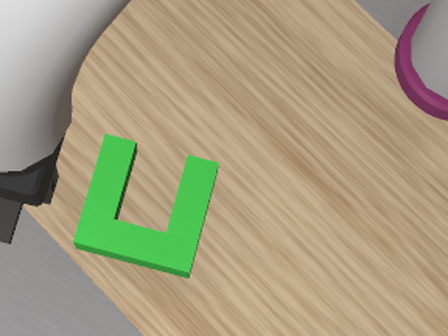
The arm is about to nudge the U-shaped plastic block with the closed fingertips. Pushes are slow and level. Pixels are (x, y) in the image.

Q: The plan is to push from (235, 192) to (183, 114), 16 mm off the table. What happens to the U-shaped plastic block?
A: It slides, and turns counterclockwise by about 30° (seen from above).
